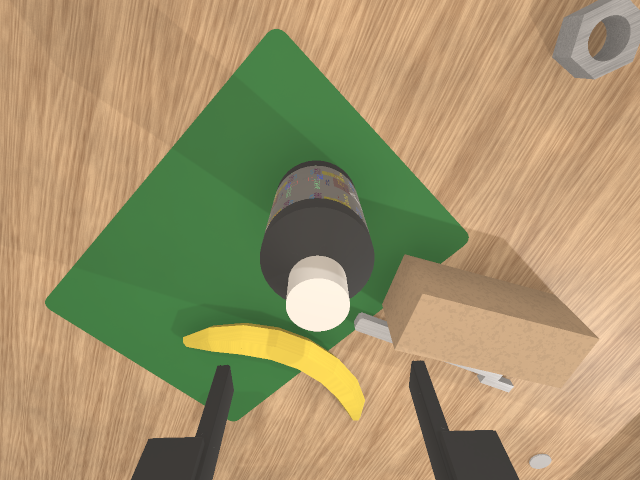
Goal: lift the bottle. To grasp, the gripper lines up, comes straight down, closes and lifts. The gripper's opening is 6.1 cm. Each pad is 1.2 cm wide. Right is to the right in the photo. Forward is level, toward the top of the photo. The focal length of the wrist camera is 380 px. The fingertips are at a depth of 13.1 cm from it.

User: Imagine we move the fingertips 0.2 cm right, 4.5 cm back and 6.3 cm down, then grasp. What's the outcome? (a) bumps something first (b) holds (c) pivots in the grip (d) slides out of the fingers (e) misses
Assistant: e

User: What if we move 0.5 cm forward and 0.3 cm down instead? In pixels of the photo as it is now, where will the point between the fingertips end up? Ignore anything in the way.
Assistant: (321, 357)

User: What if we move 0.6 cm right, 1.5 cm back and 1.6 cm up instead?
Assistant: (341, 446)

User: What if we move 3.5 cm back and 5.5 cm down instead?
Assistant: (319, 344)

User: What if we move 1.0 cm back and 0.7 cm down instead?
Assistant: (320, 378)

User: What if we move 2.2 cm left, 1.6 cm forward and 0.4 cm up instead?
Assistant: (250, 347)

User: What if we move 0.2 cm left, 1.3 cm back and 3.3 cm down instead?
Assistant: (314, 339)

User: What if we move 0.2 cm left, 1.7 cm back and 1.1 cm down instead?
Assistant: (316, 386)

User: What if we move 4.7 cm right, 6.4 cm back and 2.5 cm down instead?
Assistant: (419, 432)
